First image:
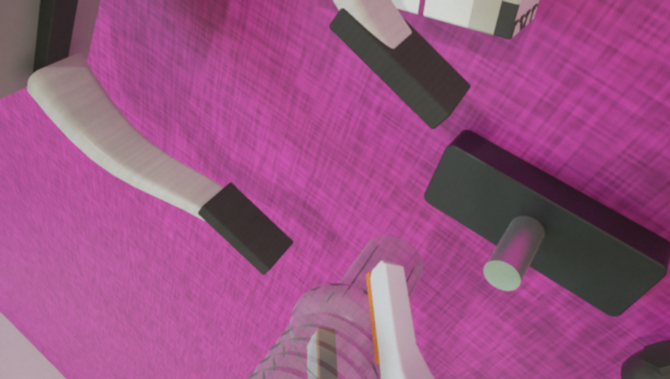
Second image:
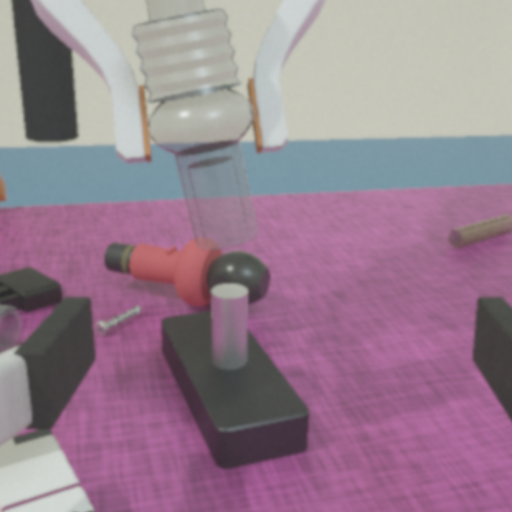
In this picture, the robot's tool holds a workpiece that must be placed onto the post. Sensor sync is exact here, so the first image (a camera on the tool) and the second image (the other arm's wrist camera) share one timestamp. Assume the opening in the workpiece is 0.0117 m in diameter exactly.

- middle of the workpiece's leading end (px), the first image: (393, 261)
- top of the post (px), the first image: (501, 275)
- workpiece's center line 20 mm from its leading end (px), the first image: (365, 306)
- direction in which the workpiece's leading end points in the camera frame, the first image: [0.41, -0.41, 0.81]
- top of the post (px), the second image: (229, 290)
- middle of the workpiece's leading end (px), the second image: (227, 239)
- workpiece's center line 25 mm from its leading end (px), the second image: (206, 145)
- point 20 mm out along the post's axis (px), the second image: (230, 230)
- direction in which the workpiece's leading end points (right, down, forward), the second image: [0.18, 0.92, 0.34]
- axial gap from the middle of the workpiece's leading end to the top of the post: 27.0 mm
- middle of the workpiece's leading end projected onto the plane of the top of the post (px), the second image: (227, 331)
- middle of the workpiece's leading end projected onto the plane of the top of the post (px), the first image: (436, 208)
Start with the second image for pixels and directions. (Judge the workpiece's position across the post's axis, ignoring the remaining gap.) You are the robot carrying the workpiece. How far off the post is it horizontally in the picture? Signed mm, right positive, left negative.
-0.7 mm
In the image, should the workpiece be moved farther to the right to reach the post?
Yes
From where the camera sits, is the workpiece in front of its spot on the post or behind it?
in front
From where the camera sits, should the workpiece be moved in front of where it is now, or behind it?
behind
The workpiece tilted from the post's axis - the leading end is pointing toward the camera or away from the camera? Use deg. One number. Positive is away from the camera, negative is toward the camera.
-3
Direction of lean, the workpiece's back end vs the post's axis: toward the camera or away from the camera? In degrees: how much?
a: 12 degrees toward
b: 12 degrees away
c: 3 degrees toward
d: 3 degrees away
d
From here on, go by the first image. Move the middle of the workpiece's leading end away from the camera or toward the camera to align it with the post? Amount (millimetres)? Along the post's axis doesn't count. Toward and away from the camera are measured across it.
8.4 mm away
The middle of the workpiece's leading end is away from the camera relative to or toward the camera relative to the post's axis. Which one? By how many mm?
8.4 mm toward
